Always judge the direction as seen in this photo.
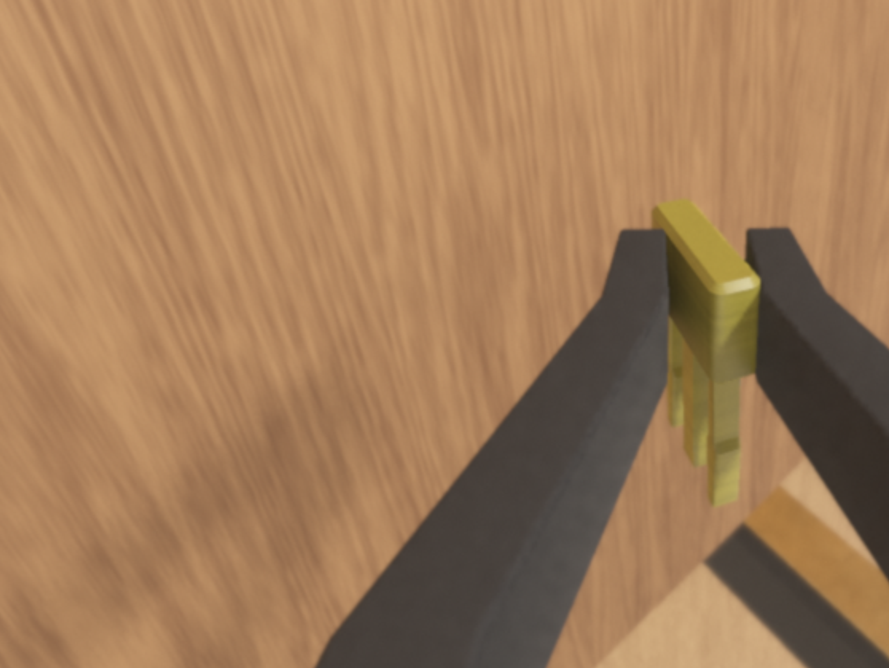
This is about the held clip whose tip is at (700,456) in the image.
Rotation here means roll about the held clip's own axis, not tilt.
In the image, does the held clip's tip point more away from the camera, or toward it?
Away
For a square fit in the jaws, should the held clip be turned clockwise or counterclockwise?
Clockwise
